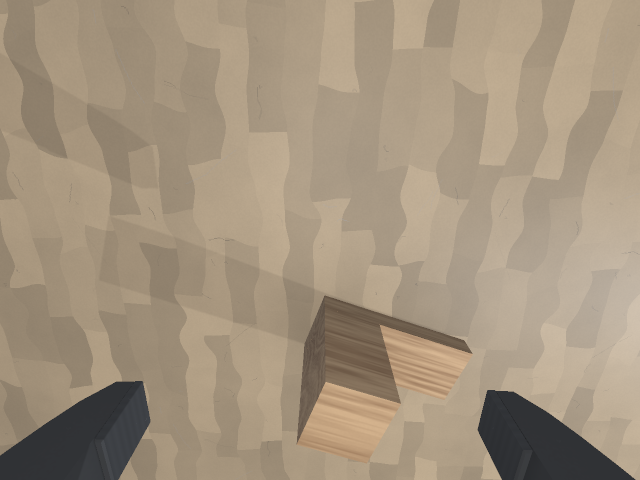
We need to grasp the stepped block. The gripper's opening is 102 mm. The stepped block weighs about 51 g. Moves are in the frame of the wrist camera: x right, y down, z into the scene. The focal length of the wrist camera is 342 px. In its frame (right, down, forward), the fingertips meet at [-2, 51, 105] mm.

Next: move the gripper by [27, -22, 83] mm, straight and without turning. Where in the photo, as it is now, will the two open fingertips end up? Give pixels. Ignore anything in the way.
[272, 289] and [458, 294]

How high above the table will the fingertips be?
-5 mm

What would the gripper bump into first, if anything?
The stepped block

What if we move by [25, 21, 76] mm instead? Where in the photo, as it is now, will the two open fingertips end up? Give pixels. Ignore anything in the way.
[266, 372] and [459, 376]

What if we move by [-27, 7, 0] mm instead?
[60, 422] and [394, 430]

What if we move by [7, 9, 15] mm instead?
[189, 406] and [480, 414]

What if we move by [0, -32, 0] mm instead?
[147, 296] and [481, 304]

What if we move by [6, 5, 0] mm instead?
[167, 417] and [500, 425]

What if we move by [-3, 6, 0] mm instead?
[137, 421] and [471, 429]

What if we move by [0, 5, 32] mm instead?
[187, 377] and [444, 383]

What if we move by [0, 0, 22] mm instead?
[177, 373] and [453, 380]
